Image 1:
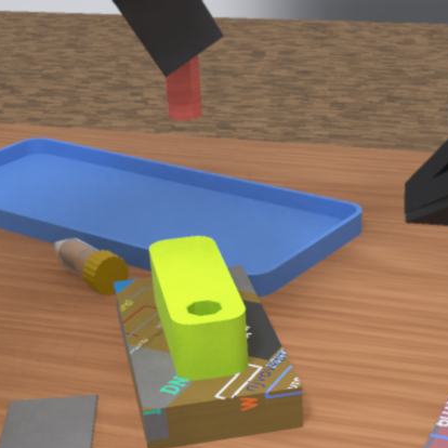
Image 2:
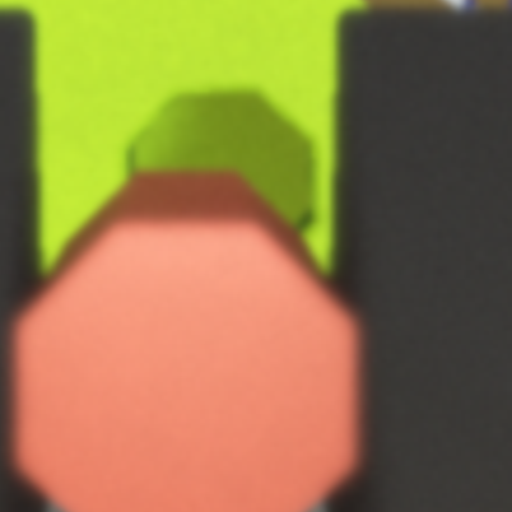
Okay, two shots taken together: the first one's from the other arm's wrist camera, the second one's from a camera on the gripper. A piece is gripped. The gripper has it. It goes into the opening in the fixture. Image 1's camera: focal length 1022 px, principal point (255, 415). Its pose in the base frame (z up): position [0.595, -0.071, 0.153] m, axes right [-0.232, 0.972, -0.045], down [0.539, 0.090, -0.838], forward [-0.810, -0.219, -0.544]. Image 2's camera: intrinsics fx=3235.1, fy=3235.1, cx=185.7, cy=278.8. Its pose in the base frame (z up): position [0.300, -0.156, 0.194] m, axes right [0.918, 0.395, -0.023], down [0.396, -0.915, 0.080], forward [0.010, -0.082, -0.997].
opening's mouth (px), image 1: (204, 307)
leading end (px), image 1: (185, 114)
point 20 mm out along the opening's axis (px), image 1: (199, 252)
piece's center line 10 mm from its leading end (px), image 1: (182, 81)
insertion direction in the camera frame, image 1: [0.04, 0.84, 0.54]
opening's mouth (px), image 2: (219, 185)
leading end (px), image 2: (186, 291)
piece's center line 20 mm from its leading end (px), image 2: (186, 337)
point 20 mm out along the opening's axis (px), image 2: (215, 204)
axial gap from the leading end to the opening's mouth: 6.47 cm
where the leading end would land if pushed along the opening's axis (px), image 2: (210, 202)
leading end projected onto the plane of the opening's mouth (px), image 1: (200, 306)
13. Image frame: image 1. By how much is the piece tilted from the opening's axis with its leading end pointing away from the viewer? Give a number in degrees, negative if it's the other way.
1.3
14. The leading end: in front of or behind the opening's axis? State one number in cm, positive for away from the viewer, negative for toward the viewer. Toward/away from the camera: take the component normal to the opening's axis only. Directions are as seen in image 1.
0.05
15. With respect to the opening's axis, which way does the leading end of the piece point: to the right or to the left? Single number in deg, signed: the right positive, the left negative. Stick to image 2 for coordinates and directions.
-1.3
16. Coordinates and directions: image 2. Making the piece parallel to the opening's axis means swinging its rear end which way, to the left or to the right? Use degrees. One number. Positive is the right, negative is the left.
-1.3
